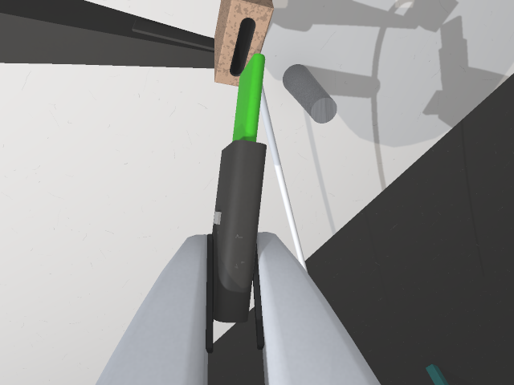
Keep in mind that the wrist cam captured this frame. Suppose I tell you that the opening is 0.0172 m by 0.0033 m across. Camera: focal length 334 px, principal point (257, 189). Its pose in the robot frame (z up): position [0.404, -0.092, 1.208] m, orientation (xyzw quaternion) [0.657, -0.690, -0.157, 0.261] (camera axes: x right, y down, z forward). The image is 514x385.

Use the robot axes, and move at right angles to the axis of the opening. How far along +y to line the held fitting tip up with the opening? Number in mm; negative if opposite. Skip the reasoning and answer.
2.2

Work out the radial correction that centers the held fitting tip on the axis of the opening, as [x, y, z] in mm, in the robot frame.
[0.4, 2.2, 0.0]

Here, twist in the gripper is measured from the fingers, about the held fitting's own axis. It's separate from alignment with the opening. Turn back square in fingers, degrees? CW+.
-13°

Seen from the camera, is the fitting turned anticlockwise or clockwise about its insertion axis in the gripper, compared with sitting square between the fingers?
Clockwise

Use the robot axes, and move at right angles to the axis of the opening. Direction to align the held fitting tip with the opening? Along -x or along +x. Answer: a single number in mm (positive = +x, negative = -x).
0.4

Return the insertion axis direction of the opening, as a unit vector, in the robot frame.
[0.30, -0.07, -0.95]

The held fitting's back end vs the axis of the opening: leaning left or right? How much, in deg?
left, 12°

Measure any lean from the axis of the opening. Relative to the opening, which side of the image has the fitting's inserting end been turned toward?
Right

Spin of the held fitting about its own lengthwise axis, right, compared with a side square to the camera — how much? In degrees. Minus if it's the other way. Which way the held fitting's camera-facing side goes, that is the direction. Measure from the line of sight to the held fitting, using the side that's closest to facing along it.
13

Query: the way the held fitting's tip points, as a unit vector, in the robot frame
[0.77, -0.20, -0.60]

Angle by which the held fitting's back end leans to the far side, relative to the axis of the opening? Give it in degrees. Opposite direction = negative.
33

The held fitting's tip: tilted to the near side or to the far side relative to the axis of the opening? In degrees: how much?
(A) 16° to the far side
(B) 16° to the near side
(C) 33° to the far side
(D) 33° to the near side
D
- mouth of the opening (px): (241, 49)
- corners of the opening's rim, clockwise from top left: (243, 18), (255, 21), (240, 75), (230, 73)
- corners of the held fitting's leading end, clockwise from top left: (254, 52), (266, 55), (249, 78), (239, 76)
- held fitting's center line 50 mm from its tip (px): (230, 252)
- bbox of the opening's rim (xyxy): [230, 18, 255, 75]
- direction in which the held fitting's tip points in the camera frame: [0.11, -0.99, 0.08]
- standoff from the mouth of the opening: 8.1 mm
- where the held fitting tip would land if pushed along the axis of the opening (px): (249, 50)
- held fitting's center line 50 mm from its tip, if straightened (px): (271, 223)
